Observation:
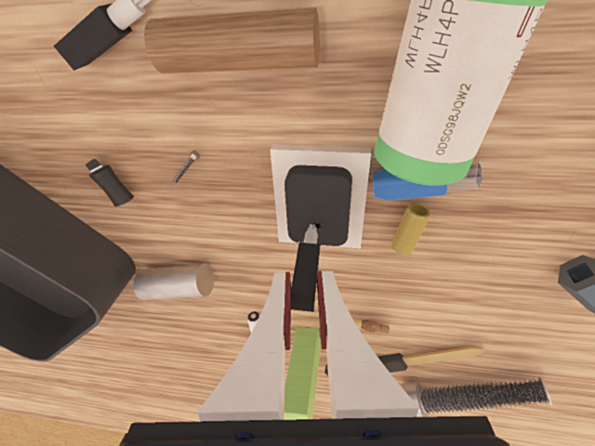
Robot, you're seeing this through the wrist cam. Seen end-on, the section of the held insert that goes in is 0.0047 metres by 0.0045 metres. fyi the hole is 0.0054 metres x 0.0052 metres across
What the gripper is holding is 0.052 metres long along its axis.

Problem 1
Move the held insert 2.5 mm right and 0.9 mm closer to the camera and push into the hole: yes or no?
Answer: No. Tilt the held insert's tail end 2° left, pivoting on its leading end. Turn it 4° counterclockwise, as seen from its tail end. Then make that move, and push it straight in.
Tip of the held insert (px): (312, 226)
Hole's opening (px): (317, 226)
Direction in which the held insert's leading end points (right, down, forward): [0.12, -0.60, 0.79]
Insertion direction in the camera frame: [0.16, -0.62, 0.77]
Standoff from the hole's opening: 0.3 mm
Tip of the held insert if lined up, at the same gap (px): (317, 226)
